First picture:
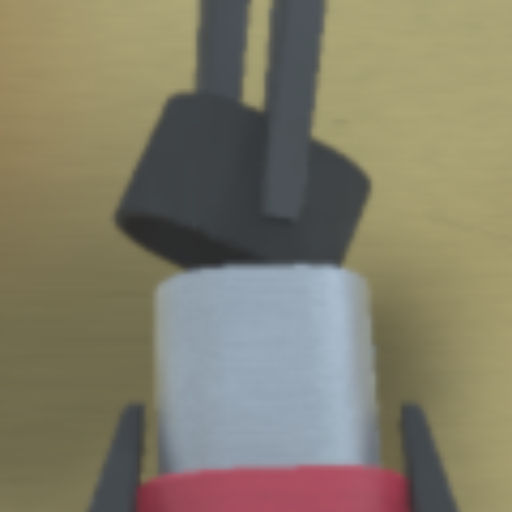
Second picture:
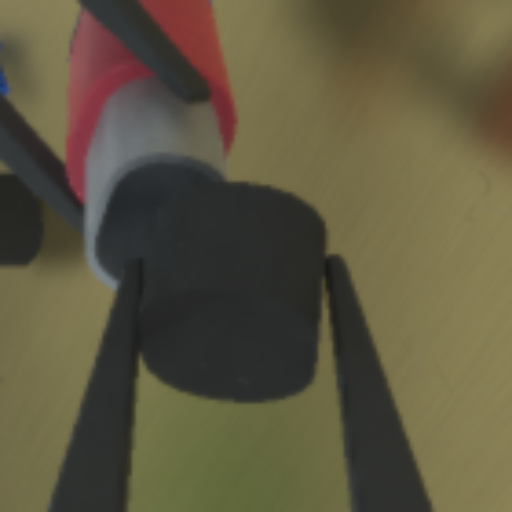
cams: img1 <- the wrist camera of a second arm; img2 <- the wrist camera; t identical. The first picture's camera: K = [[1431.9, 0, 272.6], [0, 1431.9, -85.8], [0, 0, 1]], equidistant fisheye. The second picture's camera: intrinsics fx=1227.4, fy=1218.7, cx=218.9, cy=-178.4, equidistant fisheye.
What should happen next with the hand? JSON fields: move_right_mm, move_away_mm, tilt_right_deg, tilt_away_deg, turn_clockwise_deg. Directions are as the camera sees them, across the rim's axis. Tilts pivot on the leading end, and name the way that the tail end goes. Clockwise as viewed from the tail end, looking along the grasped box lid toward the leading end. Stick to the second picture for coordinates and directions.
{"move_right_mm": -10.7, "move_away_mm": 0.5, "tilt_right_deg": 14, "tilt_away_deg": -20, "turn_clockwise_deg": 20}
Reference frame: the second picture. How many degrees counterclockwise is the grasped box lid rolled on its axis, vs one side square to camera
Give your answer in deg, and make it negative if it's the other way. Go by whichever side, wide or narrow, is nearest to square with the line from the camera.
5
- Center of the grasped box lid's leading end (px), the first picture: [217, 264]
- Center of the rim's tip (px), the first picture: [261, 293]
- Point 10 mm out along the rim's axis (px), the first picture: [258, 214]
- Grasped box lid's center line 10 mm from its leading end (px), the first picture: [248, 193]
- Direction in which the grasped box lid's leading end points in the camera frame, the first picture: [-0.37, 0.80, -0.47]
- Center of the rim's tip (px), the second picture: [159, 228]
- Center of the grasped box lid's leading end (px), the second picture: [242, 244]
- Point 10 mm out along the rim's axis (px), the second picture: [163, 269]
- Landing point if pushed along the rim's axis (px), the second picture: [236, 214]
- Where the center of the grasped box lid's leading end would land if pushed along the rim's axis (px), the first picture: [219, 320]
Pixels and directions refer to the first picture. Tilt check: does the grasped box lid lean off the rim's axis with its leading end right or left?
Left
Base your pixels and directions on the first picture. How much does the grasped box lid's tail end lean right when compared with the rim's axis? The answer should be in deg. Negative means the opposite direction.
24
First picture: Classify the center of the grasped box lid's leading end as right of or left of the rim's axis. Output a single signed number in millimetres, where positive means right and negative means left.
-5
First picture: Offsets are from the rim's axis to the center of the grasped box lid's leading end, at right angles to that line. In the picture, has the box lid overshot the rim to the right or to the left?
It has overshot to the left.
